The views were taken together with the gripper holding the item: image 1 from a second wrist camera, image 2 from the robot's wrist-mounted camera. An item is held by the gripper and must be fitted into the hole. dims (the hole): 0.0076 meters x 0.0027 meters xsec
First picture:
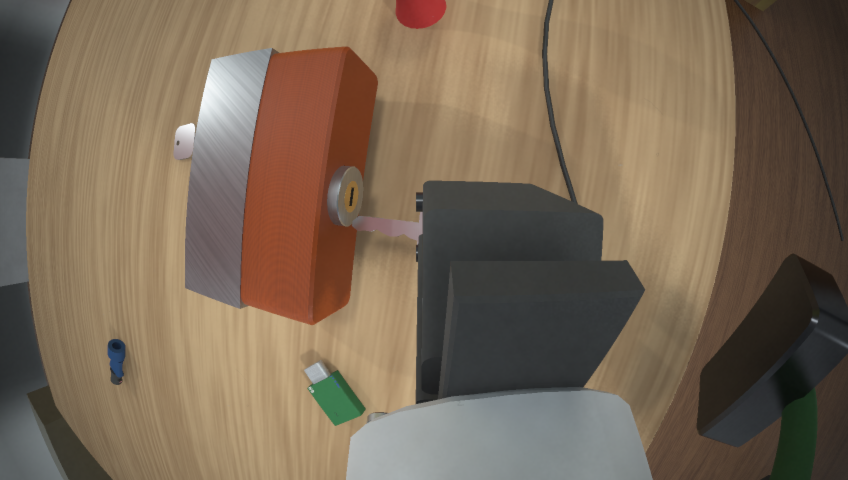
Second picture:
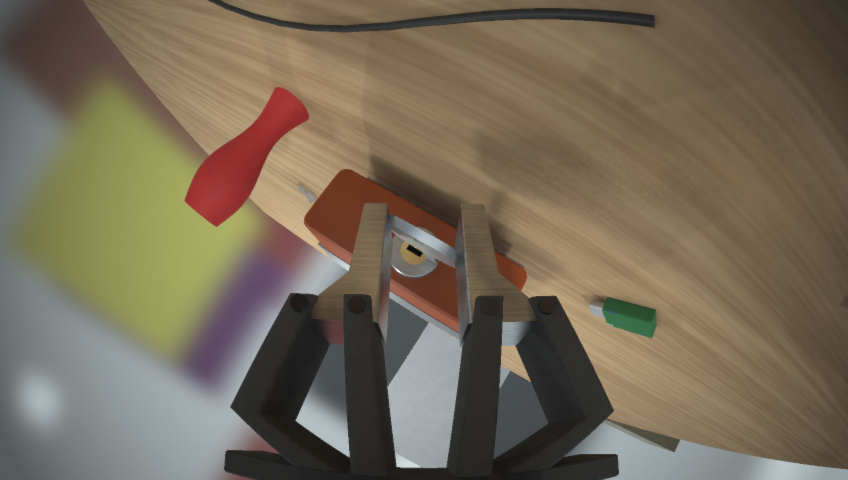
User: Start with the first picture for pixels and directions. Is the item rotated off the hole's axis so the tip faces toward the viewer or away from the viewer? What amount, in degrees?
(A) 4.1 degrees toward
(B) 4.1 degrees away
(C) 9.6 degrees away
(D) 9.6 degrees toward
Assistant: C
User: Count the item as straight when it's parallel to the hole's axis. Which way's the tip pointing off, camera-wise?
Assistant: Away from the camera.
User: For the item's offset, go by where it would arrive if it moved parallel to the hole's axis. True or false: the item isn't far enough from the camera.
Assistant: False
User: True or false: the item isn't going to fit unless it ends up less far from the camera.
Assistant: True
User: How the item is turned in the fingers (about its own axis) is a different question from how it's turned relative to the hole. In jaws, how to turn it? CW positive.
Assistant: -29.8°
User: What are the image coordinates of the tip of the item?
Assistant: (353, 223)
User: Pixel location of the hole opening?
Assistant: (351, 196)
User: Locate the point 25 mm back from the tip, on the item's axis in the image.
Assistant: (410, 230)
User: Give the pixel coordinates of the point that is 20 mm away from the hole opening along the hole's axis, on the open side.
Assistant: (399, 202)
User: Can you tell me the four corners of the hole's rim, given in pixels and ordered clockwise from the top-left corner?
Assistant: (351, 187), (354, 187), (351, 206), (349, 206)
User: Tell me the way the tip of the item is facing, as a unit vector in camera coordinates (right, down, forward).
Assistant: [-0.92, -0.13, 0.36]
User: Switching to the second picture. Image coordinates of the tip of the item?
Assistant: (434, 260)
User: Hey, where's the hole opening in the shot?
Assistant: (414, 250)
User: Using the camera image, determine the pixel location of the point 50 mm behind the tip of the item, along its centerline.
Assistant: (420, 236)
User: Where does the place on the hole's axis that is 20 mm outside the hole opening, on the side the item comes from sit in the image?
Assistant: (413, 236)
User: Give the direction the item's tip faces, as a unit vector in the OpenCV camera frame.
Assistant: [0.12, 0.20, 0.97]
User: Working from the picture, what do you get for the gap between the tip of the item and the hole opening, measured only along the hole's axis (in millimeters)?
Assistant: 2.1 mm
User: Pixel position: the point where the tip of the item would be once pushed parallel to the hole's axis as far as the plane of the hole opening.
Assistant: (434, 261)
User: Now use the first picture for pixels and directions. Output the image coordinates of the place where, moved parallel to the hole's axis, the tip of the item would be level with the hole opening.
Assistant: (348, 222)
